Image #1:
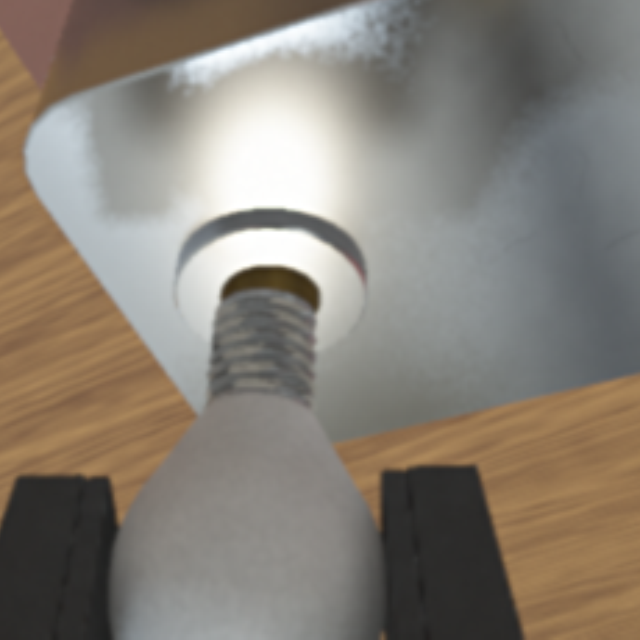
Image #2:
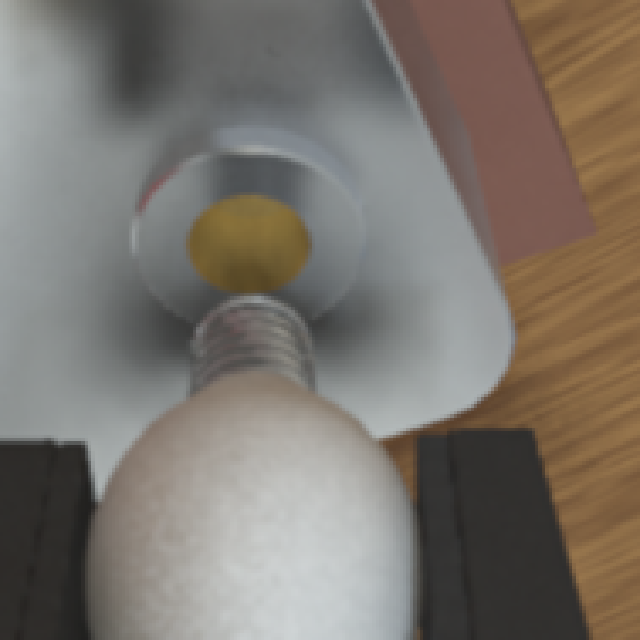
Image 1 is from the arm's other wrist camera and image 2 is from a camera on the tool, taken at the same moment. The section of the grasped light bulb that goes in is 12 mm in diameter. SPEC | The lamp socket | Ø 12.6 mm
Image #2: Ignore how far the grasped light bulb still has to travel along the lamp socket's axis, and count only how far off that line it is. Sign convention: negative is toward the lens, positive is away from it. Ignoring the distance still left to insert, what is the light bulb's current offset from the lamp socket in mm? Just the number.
6.0
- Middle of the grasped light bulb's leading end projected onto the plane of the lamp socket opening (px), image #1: (267,264)

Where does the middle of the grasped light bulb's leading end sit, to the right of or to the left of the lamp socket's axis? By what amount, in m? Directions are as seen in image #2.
Right, 0.0005 m
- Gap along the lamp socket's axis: 0.0075 m
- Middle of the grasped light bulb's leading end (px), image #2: (251,346)

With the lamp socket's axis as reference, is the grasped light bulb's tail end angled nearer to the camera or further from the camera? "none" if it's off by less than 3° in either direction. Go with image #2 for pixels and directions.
Nearer
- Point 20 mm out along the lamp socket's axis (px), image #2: (244,402)
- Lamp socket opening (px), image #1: (270,298)
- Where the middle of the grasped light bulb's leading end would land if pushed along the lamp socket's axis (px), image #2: (253,291)
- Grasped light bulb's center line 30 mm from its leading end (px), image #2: (255,594)
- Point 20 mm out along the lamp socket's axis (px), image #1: (265,448)
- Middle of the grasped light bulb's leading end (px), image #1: (265,315)
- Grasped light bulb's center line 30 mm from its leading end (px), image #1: (246,613)
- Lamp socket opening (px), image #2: (248,245)
